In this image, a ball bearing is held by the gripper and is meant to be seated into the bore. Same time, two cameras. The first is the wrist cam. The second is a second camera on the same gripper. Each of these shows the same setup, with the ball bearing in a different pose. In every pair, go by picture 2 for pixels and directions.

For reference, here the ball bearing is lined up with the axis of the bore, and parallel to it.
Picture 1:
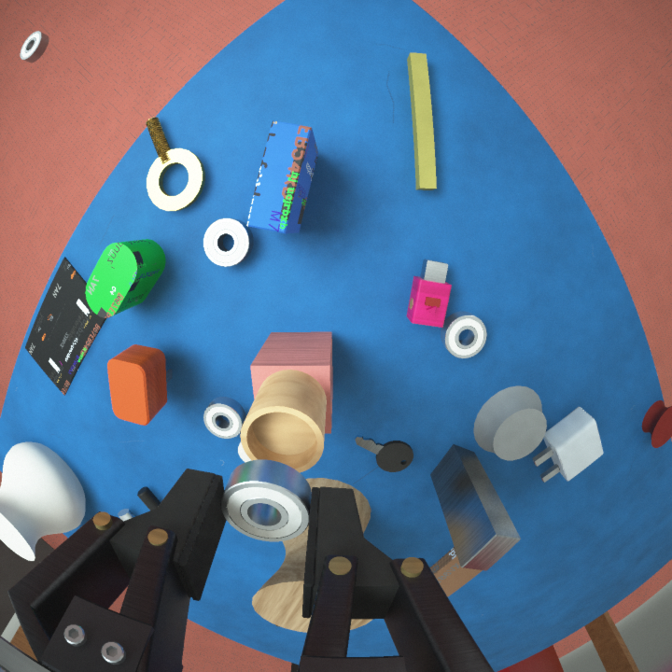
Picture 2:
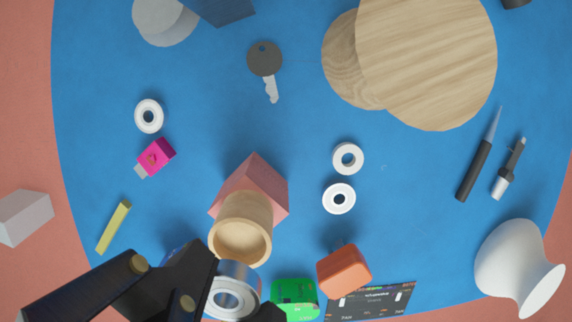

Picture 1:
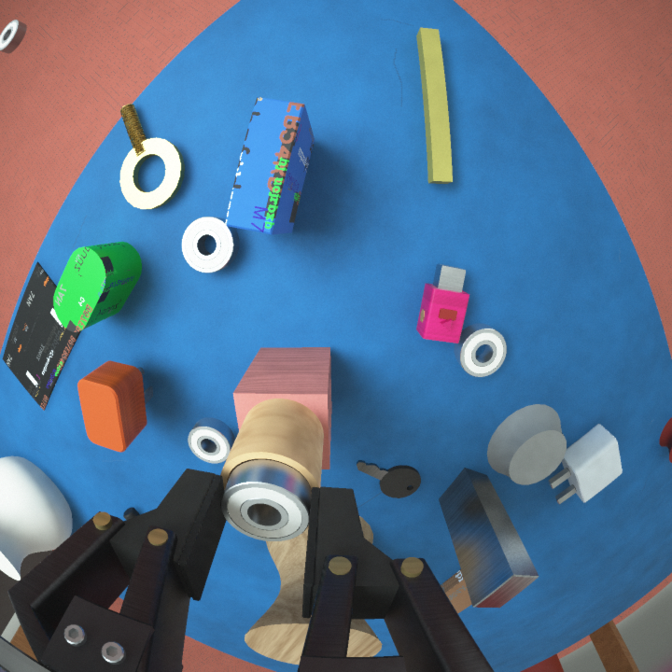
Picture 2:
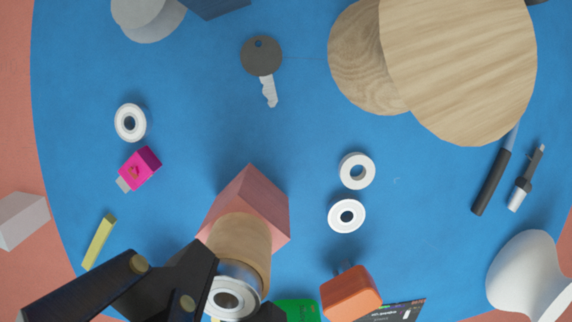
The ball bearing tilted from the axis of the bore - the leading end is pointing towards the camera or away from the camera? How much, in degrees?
0 degrees
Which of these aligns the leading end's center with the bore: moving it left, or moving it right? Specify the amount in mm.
Right, 0.3 mm
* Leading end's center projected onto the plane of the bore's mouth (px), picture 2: (230, 283)

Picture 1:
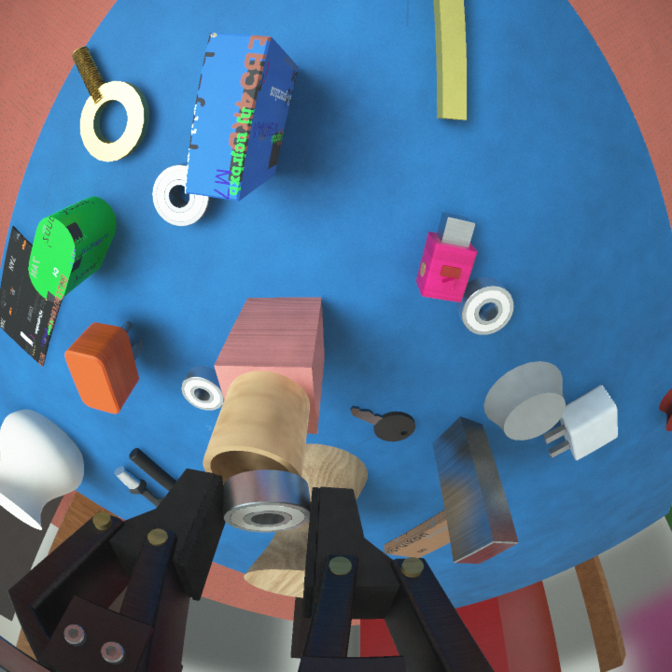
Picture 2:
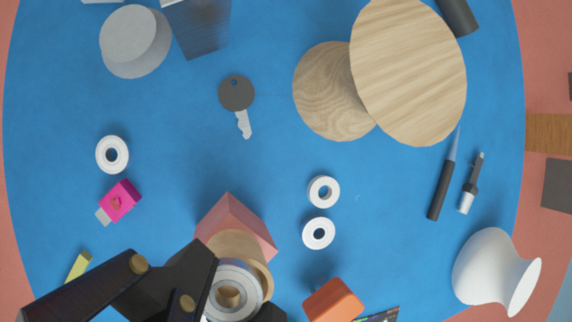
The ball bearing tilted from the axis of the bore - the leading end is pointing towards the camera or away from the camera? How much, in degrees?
Away, 12 degrees
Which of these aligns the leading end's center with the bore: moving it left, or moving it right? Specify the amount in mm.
Right, 3.3 mm
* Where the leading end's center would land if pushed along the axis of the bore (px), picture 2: (228, 281)
